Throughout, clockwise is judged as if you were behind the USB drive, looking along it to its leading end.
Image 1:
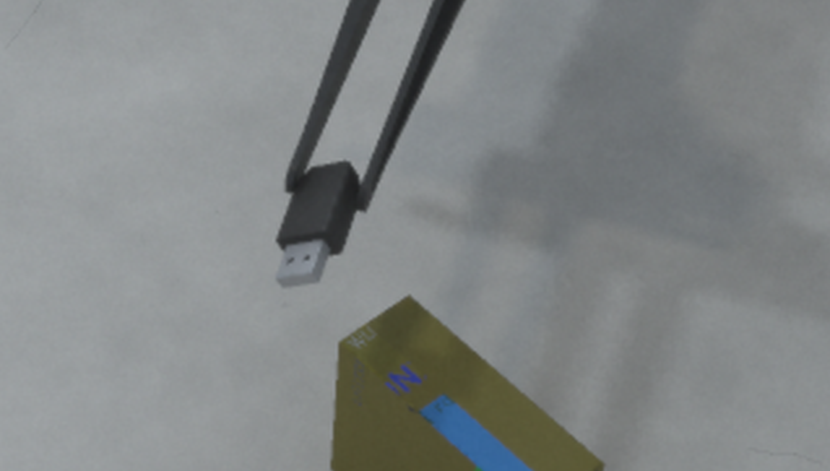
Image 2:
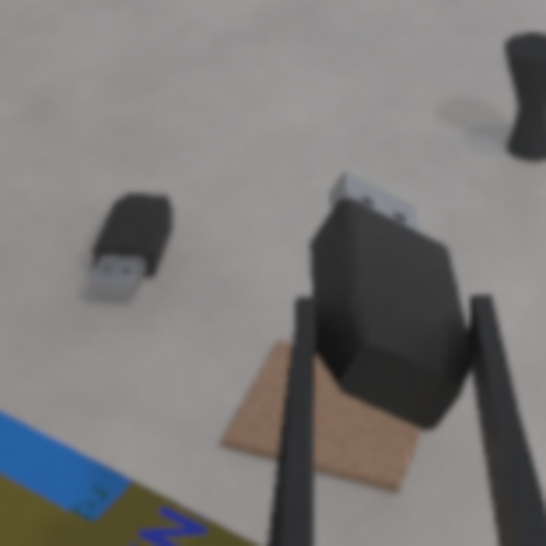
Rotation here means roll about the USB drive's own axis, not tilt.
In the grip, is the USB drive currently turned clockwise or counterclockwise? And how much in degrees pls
31 degrees clockwise
